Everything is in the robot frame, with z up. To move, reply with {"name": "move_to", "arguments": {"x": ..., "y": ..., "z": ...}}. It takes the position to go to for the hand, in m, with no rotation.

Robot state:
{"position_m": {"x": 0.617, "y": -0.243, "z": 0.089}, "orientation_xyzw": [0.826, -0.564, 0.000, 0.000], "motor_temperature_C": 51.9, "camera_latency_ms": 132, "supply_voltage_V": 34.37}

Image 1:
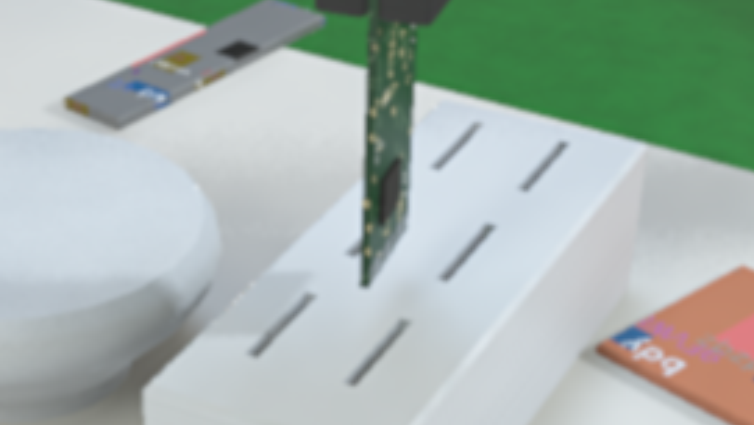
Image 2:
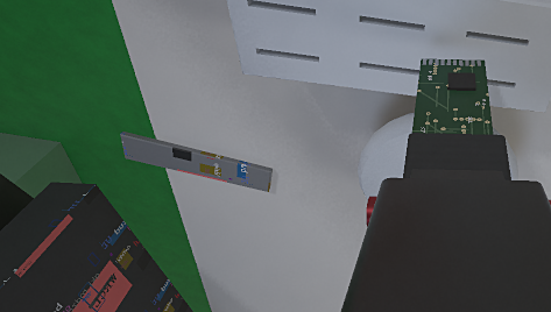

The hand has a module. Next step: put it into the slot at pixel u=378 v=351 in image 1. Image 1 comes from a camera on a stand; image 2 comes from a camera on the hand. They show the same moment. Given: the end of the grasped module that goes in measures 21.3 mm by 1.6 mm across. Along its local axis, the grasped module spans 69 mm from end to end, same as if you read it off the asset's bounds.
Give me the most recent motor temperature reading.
51.9 C
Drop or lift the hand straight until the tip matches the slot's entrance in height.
{"name": "move_to", "arguments": {"x": 0.617, "y": -0.243, "z": 0.080}}
